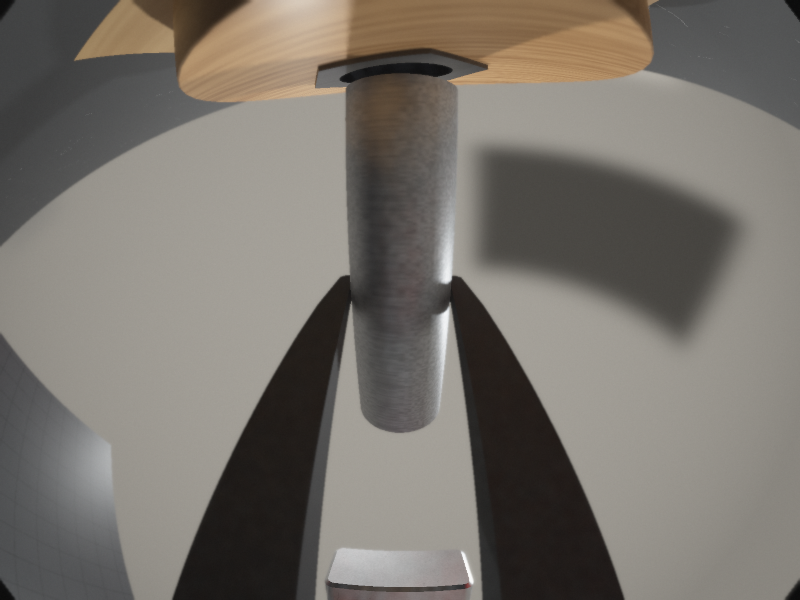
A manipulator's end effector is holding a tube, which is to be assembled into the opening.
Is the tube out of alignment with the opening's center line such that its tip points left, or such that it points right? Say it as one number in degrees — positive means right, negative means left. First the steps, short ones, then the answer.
Tip at (401, 90)
50 mm back along its center line: (401, 234)
If it were straight, that would be at (412, 228)
The difference has a component of 12.0 px left
At about 2.81 px/mm, that's 12.0 / 2.81 = 4.3 mm
Its tail end leans asin(4.3 / 50) = 5° that way, so its tip points right
So: 5

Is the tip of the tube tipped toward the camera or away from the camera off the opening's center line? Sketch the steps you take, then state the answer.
If it were straight, the tube would be seen about 83° from end-on
It's seen about 74° from end-on
Its tail end leans 83 - 74 = 9° toward the camera, so its tip points away from the camera
So: Away

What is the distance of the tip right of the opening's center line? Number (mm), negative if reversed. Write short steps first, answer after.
Tip at (401, 90), opening at (396, 74)
Gap along the axis ≈ 5.8 mm
Pushed straight in, it lands at (400, 73)
Its miss has a component of 4.2 px right
Scale that way ≈ 3.09 px/mm
Offset = 4.2 / 3.09 = 1.4 mm
So: 1.4
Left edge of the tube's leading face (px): (346, 92)
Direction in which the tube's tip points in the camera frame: [0.00, -0.91, -0.41]
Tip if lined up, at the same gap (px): (397, 90)
